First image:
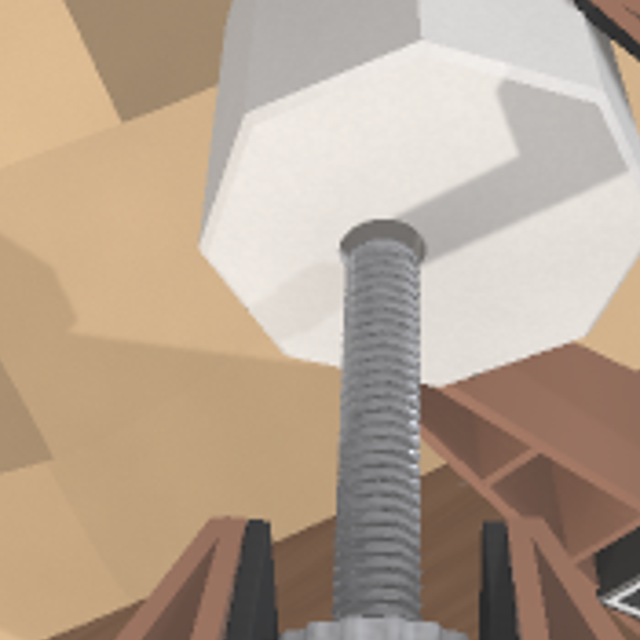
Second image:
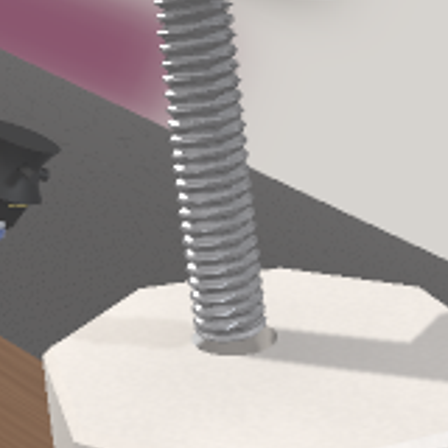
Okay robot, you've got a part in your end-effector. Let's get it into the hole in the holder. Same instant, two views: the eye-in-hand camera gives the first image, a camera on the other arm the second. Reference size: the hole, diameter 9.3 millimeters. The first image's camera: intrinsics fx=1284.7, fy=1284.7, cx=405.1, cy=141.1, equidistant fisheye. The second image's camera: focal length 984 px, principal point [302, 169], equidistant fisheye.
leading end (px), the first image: [382, 262]
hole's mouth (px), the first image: [382, 251]
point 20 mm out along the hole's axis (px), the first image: [388, 394]
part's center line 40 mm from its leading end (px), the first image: [376, 599]
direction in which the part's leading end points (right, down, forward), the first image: [0.00, -0.68, 0.74]
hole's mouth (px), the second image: [234, 337]
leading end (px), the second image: [230, 327]
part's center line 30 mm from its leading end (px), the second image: [198, 50]
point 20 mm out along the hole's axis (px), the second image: [228, 158]
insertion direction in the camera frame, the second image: [0.01, 0.97, 0.26]
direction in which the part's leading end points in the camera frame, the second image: [0.09, 0.96, 0.27]
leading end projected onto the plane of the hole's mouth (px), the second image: [231, 338]
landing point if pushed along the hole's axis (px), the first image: [382, 254]
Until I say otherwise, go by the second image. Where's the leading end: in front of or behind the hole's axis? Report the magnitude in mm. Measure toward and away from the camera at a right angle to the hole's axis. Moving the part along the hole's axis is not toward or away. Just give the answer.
in front, 0.3 mm
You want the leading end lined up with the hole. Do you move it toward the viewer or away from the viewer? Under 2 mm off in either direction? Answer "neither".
neither
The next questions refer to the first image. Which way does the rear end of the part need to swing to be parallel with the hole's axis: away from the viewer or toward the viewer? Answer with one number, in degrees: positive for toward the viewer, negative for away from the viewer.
4
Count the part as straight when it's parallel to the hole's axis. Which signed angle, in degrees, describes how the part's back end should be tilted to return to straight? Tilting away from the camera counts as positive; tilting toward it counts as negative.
-4°
